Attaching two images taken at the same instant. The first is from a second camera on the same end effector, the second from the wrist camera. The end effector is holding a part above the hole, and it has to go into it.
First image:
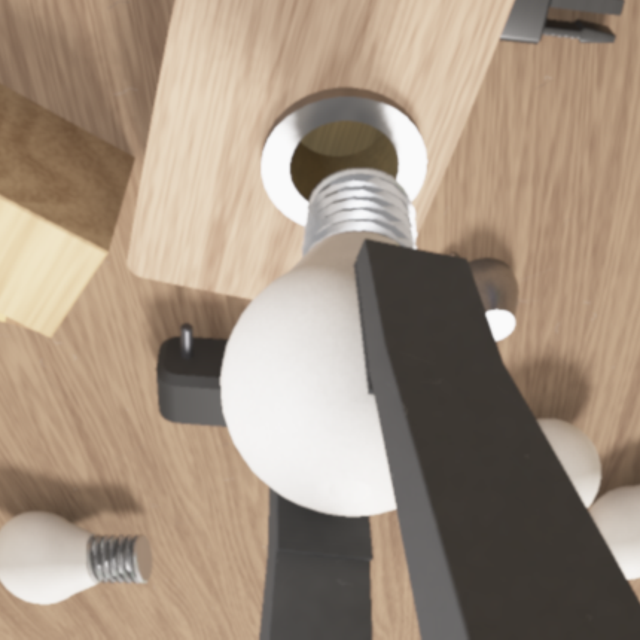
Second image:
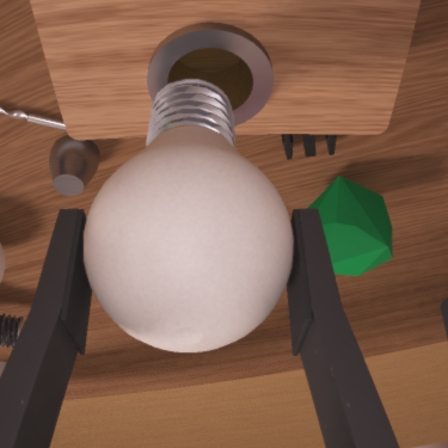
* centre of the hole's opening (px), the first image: (344, 168)
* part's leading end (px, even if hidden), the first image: (360, 209)
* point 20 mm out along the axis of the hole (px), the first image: (349, 219)
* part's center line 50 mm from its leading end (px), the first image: (355, 360)
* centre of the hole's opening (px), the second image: (210, 83)
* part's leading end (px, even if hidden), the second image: (192, 111)
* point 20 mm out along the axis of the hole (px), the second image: (210, 124)
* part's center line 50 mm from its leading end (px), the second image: (188, 227)
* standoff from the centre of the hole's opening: 7.3 mm
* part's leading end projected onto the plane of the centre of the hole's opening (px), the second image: (192, 97)
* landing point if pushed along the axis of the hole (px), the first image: (358, 192)

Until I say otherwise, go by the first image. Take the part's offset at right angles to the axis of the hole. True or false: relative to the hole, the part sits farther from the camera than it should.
True

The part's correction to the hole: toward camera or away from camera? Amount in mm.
Toward camera, 7.5 mm.

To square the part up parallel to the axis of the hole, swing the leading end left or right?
left

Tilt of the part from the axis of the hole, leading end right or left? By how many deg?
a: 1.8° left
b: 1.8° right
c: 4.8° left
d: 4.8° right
d

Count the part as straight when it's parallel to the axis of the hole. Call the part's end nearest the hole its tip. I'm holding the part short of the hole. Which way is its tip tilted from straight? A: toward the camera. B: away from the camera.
B

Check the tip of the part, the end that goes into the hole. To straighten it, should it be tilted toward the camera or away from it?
Toward the camera
